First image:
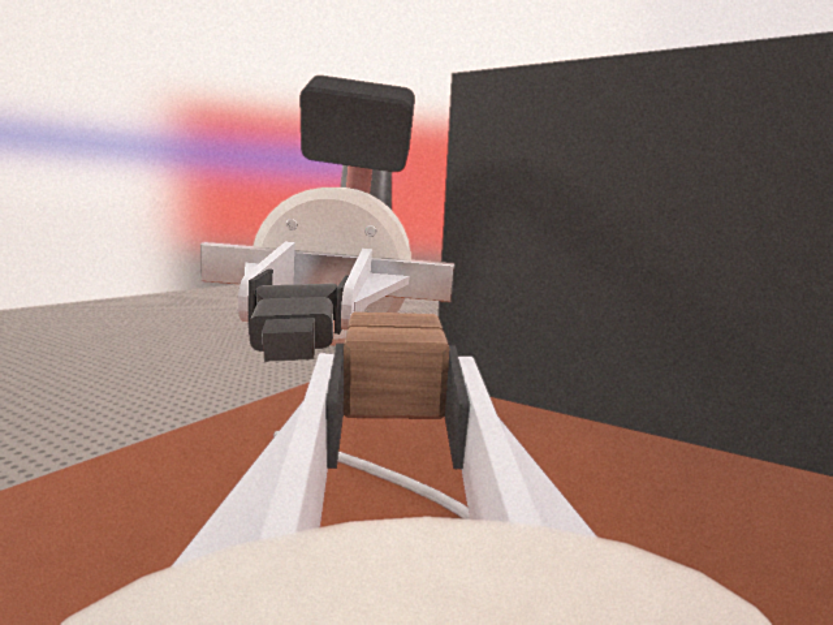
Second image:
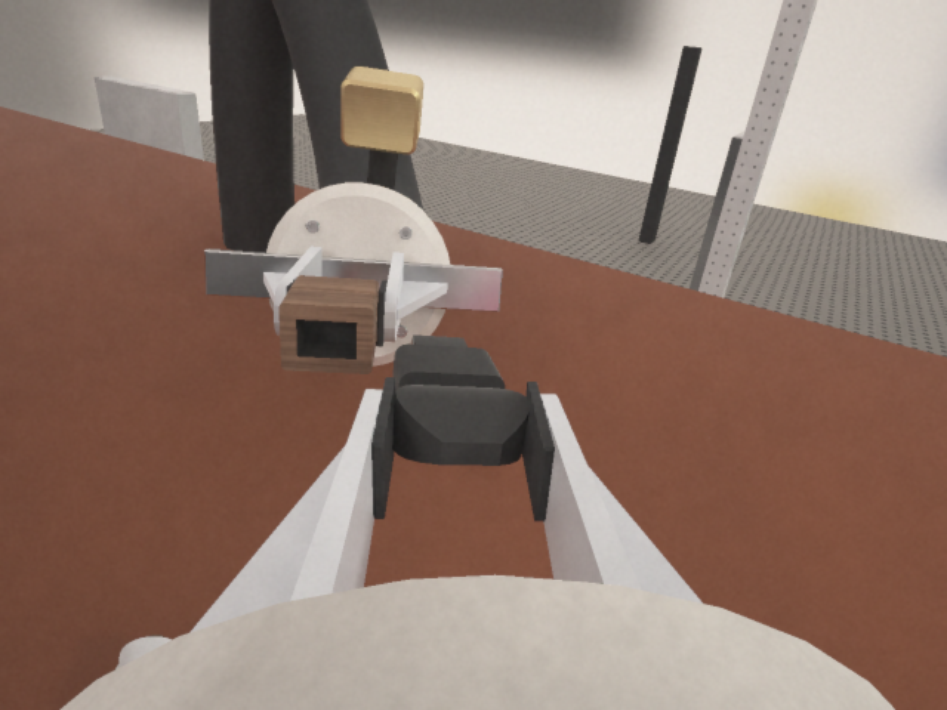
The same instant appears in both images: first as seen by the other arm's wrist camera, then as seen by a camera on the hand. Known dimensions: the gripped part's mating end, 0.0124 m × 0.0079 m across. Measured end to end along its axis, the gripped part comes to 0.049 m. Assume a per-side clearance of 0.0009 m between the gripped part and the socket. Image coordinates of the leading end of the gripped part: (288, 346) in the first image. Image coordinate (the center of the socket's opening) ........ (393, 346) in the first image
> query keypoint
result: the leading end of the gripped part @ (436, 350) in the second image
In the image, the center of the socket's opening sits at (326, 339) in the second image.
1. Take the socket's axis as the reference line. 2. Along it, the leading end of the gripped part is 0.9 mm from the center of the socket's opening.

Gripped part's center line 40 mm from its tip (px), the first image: (298, 300)
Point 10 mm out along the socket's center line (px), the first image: (392, 334)
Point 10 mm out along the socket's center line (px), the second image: (320, 357)
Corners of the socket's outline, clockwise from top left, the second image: (296, 319), (357, 322), (356, 359), (297, 356)
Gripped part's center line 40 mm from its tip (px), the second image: (462, 429)
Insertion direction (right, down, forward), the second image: [-0.09, -0.41, 0.91]
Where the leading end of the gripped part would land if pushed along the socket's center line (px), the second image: (436, 349)
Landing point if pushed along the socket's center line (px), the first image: (287, 347)
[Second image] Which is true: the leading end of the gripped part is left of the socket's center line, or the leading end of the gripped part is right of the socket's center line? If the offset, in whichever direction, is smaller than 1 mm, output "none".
Right
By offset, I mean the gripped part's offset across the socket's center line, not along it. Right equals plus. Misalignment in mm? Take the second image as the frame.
26.2 mm
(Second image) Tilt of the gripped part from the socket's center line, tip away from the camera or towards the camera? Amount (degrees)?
Away, 3°
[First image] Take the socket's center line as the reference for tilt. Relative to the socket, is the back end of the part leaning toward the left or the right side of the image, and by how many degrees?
Toward the left side, 6 degrees
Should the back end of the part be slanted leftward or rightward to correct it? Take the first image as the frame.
It should be slanted rightward.
